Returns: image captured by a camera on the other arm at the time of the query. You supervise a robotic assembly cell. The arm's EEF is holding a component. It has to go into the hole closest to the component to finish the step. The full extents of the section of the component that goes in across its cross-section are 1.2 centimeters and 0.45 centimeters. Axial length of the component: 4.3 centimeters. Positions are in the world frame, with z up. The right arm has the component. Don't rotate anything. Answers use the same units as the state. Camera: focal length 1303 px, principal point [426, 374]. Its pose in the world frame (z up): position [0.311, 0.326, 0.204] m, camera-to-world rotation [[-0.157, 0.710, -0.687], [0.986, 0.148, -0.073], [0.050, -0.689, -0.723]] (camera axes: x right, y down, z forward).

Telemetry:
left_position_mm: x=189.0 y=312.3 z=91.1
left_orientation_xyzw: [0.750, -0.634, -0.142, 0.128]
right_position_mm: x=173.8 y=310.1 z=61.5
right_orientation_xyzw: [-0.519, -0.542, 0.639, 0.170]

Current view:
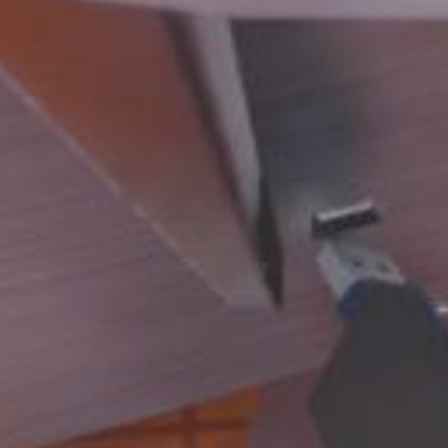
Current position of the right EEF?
x=173.8 y=310.1 z=61.5

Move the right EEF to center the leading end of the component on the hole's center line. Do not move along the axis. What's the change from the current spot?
x=0.1 y=-0.1 z=6.9
